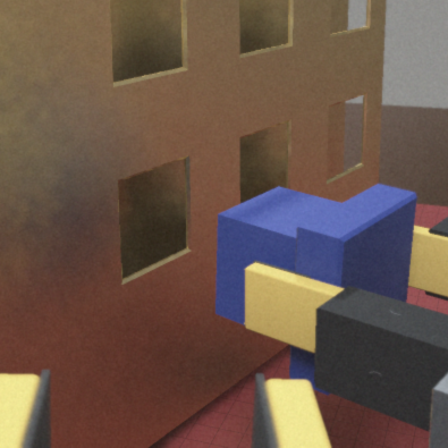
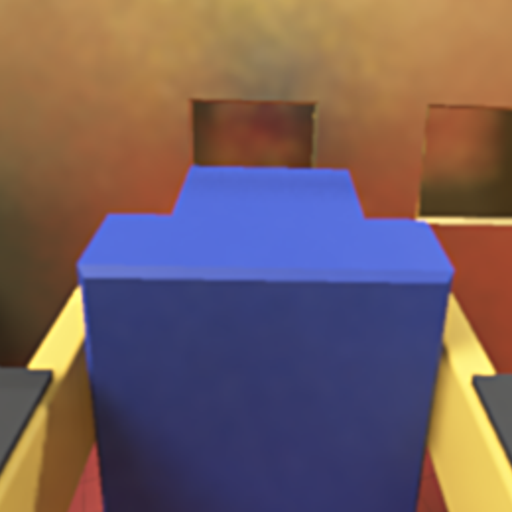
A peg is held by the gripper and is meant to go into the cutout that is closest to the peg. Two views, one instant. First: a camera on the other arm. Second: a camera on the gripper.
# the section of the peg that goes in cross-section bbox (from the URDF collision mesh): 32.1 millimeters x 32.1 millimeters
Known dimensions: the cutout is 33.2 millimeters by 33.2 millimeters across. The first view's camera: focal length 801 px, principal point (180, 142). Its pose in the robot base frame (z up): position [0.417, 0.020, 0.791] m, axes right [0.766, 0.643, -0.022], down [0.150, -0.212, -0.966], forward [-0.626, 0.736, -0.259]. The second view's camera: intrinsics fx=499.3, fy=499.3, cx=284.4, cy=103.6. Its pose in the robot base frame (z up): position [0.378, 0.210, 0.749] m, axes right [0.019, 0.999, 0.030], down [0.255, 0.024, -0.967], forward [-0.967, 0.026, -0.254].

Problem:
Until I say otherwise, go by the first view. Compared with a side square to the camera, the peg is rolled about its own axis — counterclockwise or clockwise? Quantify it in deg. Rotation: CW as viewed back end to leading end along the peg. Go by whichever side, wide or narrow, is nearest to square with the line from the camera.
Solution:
counterclockwise, 28 degrees
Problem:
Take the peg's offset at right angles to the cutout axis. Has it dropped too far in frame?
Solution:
Yes
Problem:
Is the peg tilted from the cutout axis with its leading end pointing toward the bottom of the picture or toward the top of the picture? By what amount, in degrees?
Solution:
up, 2 degrees
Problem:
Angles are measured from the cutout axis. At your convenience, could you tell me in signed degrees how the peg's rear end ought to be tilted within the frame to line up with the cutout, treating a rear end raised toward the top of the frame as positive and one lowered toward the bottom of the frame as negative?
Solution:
+2°
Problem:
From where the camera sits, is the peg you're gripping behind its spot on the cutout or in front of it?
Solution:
Behind
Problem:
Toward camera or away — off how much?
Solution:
6.1 mm away from the camera.
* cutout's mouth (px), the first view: (156, 217)
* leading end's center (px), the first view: (247, 248)
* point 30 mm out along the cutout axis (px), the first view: (229, 238)
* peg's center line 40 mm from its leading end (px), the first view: (364, 286)
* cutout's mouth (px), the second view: (252, 161)
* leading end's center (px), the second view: (267, 237)
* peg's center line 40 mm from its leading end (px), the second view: (264, 396)
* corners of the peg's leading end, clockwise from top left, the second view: (191, 166), (347, 170), (337, 301), (194, 299)
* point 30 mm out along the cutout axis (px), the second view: (246, 212)
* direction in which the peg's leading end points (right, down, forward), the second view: [-0.02, -0.29, 0.96]
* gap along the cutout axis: 33.5 mm
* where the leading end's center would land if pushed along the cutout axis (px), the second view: (269, 175)
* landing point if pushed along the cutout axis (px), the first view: (166, 225)
